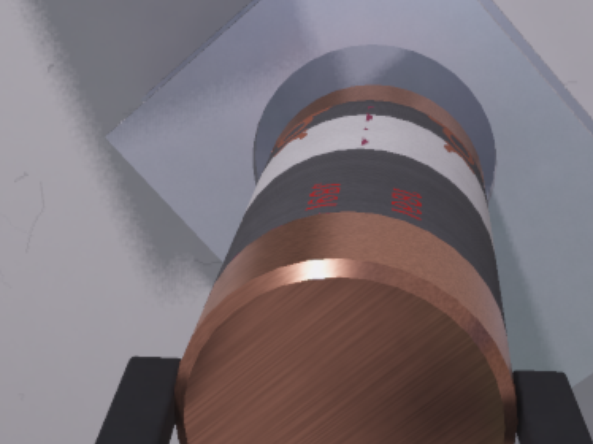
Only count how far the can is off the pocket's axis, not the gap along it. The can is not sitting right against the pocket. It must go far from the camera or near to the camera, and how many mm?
Near to the camera, by 2.8 mm.

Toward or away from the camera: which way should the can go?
Toward the camera

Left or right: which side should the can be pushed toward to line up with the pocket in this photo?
left

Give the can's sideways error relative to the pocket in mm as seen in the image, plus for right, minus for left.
+1.0 mm
